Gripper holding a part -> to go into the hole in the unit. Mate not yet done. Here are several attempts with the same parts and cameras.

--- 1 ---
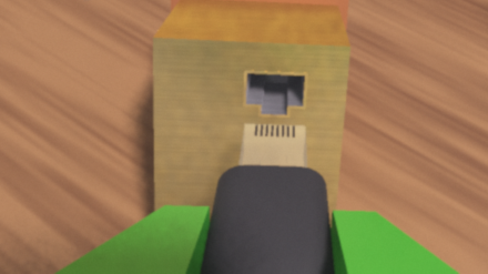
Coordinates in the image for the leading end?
[274, 138]
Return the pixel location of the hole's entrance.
[275, 89]

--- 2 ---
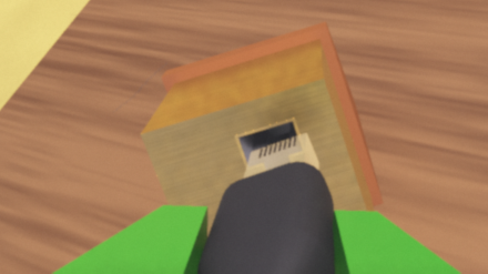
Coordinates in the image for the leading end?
[285, 156]
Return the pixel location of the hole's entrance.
[270, 144]

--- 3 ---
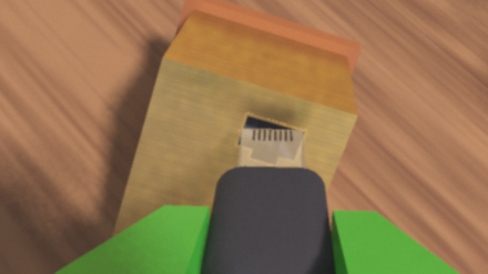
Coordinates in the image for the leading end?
[272, 143]
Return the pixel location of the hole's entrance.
[271, 138]

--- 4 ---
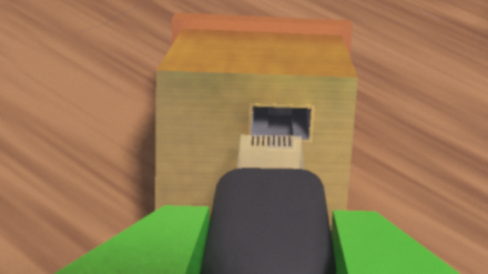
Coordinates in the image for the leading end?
[270, 150]
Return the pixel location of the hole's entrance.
[281, 123]

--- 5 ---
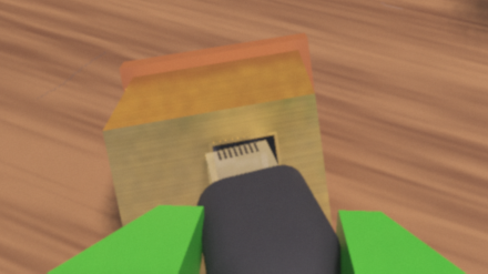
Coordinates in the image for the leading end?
[237, 162]
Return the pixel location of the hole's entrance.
[246, 156]

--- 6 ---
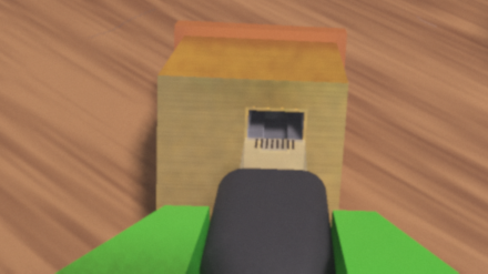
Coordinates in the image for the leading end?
[274, 153]
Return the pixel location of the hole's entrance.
[275, 126]

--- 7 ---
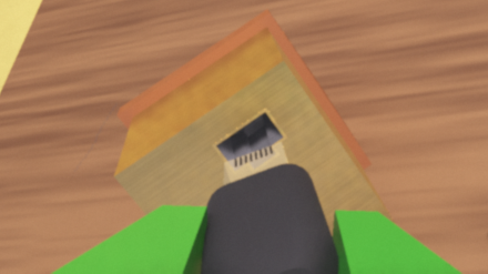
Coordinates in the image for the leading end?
[258, 167]
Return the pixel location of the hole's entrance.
[250, 141]

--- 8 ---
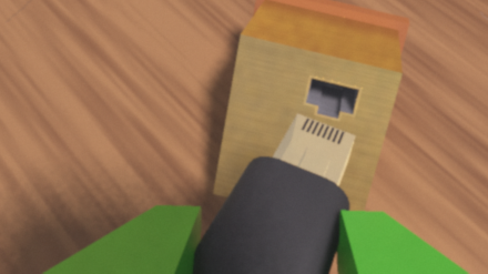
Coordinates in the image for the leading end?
[323, 136]
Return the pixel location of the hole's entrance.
[332, 96]
